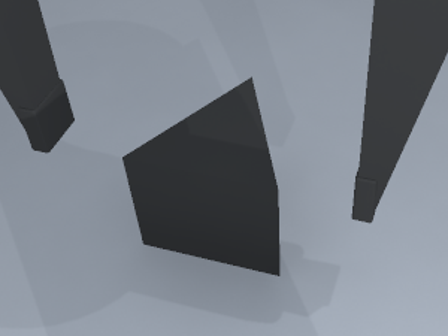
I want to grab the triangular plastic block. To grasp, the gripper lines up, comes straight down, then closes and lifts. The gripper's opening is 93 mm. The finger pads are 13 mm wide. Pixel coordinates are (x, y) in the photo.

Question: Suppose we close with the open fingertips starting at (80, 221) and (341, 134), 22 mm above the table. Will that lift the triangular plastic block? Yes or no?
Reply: Yes
